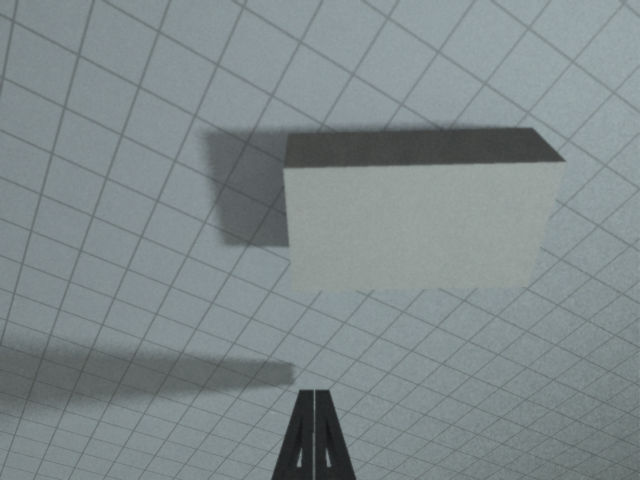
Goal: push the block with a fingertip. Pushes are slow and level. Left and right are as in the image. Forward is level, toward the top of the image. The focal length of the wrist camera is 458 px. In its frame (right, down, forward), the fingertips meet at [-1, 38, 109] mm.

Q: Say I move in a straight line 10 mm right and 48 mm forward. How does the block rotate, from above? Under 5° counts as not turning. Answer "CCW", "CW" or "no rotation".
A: CW
